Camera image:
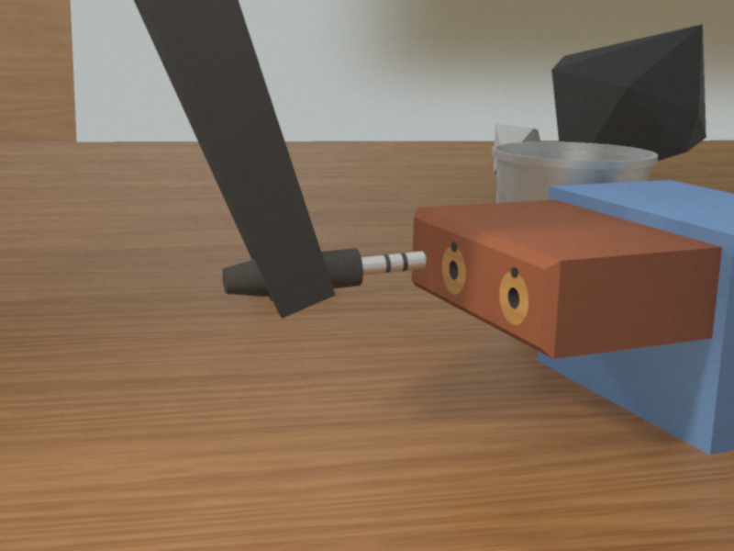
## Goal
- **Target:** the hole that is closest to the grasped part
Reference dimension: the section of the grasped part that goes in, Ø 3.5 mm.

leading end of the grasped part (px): [425, 259]
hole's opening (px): [453, 270]
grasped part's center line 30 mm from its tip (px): [276, 275]
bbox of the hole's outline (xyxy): [449, 260, 458, 280]
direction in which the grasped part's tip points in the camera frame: [0.95, -0.10, 0.29]
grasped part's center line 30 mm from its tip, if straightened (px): [281, 271]
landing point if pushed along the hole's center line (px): [458, 257]
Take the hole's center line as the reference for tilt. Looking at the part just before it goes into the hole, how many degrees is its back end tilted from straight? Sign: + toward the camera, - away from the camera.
-7°
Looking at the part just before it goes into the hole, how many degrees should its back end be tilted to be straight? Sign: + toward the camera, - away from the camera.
+7°
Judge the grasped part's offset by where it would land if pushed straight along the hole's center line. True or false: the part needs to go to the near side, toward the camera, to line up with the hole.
False
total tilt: 7 degrees
